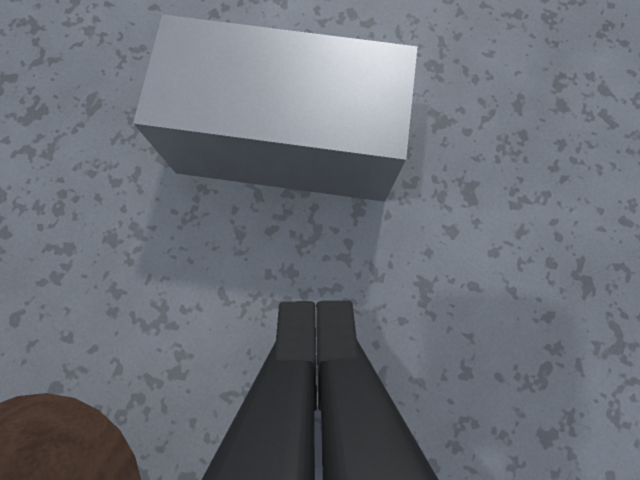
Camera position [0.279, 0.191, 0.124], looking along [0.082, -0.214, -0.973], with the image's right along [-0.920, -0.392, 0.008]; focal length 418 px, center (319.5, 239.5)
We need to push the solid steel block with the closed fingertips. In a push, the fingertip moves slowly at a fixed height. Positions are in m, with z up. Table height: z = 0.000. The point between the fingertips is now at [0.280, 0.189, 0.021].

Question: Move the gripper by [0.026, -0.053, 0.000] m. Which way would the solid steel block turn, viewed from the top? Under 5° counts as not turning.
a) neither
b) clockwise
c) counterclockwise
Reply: c

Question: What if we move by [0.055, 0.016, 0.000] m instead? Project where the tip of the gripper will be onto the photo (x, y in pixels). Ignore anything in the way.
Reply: [81, 300]

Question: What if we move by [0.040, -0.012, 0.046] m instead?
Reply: [100, 133]

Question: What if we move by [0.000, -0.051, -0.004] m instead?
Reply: [389, 154]

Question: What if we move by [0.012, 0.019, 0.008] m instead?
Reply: [231, 389]

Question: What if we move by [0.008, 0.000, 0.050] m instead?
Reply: [259, 293]
